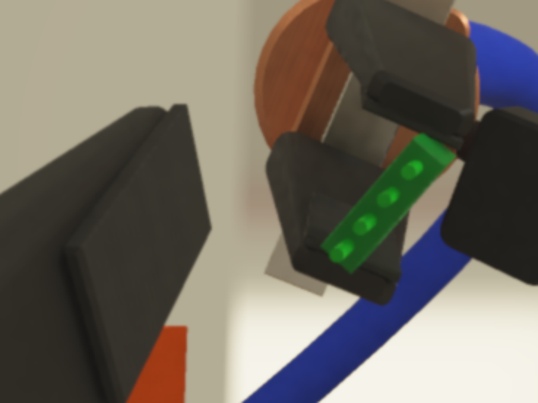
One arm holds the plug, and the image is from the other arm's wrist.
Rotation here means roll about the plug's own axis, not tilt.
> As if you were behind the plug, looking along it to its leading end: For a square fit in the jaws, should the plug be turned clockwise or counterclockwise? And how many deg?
clockwise, 16°

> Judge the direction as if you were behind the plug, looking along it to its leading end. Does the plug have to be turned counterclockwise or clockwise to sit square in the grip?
clockwise

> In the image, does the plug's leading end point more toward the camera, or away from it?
toward
